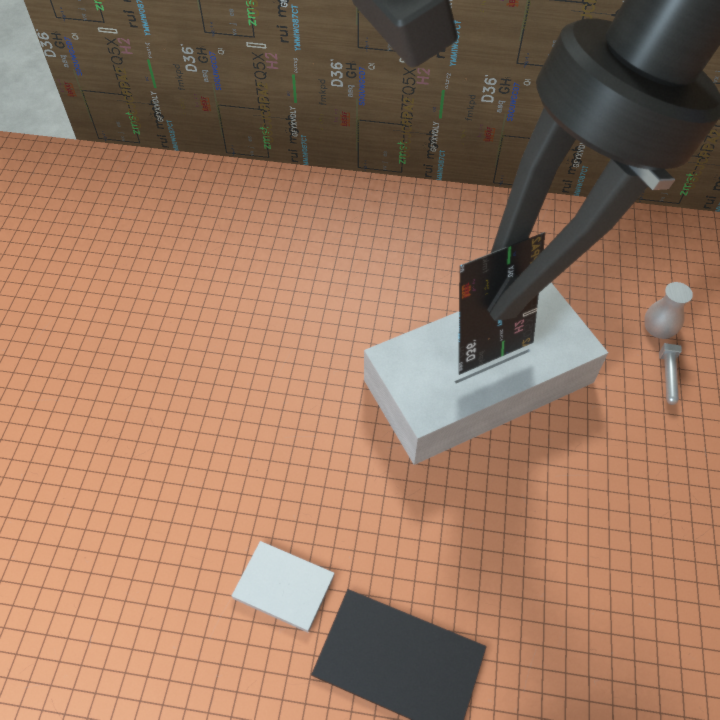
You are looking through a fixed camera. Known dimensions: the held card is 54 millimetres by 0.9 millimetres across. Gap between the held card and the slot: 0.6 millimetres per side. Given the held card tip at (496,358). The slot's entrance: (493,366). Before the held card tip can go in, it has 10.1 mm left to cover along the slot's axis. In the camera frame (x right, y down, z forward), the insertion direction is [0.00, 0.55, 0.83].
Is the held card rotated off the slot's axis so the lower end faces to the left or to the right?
right
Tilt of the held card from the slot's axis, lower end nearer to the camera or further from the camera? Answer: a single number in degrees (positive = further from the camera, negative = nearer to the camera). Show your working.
Lower end at (496,358)
50 mm back along its center line: (500,298)
If it were straight, that would be at (509,309)
The difference has a component of 9.5 px further from the camera
At about 1.38 px/mm, that's 9.5 / 1.38 = 6.9 mm
Its tail end leans asin(6.9 / 50) = 8° that way, so its lower end points nearer to the camera
=> -8
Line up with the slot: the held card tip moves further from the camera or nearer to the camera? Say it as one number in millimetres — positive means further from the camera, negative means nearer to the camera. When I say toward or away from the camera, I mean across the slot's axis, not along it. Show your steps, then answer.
Lower end at (496,358), slot at (493,366)
Gap along the axis ≈ 10.1 mm
Pushed straight in, it lands at (494,367)
Its miss has a component of 1.1 px nearer to the camera
Scale that way ≈ 1.31 px/mm
Offset = 1.1 / 1.31 = 0.8 mm
=> 0.8
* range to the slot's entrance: 49.7 cm
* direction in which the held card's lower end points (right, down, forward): [0.08, 0.69, 0.72]
